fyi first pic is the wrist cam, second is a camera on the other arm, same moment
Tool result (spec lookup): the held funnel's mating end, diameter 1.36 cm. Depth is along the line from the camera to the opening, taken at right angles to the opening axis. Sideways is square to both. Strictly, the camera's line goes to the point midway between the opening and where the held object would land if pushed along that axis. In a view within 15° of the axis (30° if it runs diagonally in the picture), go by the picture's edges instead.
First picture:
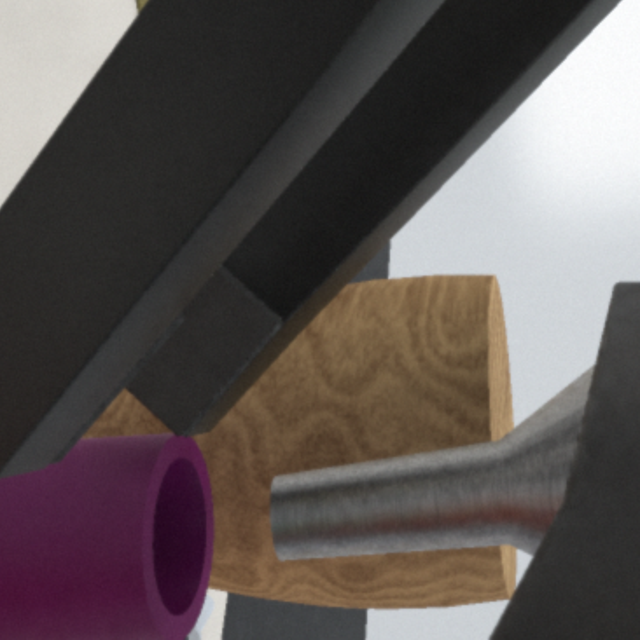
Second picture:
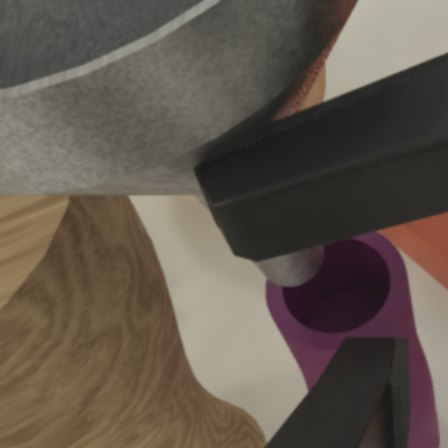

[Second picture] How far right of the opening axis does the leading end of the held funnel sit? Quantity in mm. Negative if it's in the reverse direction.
-5
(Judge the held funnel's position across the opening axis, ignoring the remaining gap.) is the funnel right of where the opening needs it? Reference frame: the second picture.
no
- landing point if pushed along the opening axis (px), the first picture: [195, 522]
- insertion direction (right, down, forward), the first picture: [-1.00, 0.07, 0.03]
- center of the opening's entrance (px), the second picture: [336, 283]
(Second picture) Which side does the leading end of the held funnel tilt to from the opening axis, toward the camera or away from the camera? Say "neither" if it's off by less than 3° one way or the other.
neither
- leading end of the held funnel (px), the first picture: [278, 517]
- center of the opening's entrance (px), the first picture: [181, 535]
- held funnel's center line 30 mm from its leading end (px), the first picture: [506, 491]
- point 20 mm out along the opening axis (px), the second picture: [315, 222]
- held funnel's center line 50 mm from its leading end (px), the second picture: [151, 33]
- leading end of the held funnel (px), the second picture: [291, 256]
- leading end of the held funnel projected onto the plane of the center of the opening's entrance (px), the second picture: [305, 288]
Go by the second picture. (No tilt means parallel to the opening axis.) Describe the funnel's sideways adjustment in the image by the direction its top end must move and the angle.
Right, 5°
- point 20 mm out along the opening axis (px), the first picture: [337, 526]
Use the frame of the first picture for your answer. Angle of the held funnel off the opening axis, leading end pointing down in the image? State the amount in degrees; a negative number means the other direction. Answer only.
3
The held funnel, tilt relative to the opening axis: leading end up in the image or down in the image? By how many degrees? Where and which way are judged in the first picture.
down, 3°
